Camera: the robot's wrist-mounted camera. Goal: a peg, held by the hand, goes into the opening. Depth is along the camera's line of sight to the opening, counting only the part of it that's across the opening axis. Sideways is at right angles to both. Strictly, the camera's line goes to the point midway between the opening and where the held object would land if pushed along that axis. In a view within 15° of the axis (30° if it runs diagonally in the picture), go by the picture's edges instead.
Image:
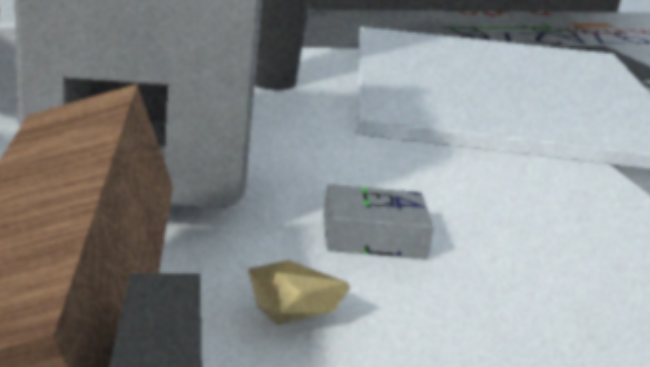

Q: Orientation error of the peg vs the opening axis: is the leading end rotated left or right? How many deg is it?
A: 0°
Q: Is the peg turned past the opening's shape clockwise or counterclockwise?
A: counterclockwise
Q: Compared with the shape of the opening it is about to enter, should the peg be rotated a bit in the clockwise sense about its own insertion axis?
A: Yes
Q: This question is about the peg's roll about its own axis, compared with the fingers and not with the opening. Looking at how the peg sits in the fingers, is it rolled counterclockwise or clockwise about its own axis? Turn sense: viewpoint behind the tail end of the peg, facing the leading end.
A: Counterclockwise
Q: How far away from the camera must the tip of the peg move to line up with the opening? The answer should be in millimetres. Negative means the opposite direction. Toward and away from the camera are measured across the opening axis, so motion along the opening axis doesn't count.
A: 6
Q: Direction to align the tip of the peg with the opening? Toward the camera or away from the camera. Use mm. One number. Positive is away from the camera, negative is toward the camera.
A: 6
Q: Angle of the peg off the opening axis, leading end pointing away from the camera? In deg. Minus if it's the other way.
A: 0
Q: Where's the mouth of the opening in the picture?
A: (116, 130)
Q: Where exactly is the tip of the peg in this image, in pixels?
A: (102, 150)
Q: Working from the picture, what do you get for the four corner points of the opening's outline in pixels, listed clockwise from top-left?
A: (65, 78), (168, 85), (164, 178), (66, 172)
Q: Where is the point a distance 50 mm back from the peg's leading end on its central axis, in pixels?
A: (68, 242)
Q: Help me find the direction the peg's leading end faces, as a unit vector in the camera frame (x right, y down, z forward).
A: [0.00, -0.42, 0.91]
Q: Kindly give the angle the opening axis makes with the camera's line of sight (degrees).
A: 23°
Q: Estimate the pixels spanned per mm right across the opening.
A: 3.4
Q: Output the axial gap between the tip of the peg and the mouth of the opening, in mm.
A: 31 mm
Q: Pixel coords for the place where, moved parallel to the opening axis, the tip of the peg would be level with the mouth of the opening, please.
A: (117, 109)
